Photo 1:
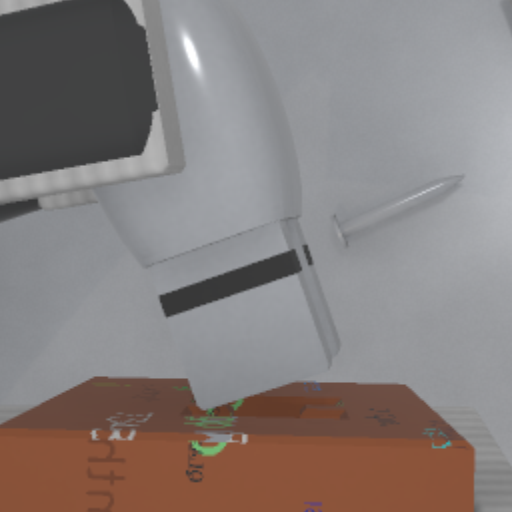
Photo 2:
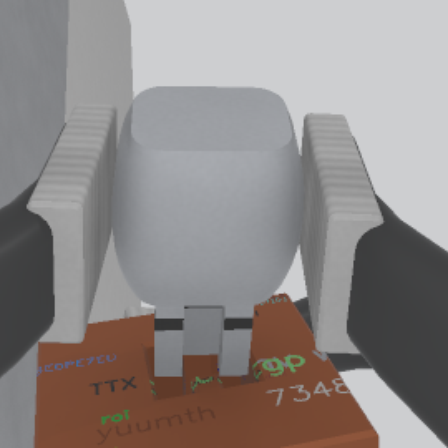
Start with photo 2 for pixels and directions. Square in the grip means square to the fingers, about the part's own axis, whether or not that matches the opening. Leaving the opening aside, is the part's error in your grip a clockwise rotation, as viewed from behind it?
No
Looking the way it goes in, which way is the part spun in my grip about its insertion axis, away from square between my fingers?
Counterclockwise
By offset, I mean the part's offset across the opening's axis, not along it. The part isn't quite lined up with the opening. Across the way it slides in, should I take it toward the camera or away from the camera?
toward
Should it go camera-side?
Yes.
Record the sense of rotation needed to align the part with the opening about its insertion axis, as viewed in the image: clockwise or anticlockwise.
anticlockwise
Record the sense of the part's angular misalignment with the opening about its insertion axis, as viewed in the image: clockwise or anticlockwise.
clockwise
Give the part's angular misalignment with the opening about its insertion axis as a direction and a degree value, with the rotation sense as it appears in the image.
clockwise 9 deg
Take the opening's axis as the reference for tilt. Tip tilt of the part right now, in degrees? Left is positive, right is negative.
+5°
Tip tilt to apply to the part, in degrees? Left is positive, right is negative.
-5°
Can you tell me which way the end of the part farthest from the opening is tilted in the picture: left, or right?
Right
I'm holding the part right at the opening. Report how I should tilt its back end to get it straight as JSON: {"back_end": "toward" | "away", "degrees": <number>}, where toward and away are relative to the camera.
{"back_end": "away", "degrees": 20}
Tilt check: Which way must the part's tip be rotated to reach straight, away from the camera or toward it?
The tip must be rotated 20° toward the camera.
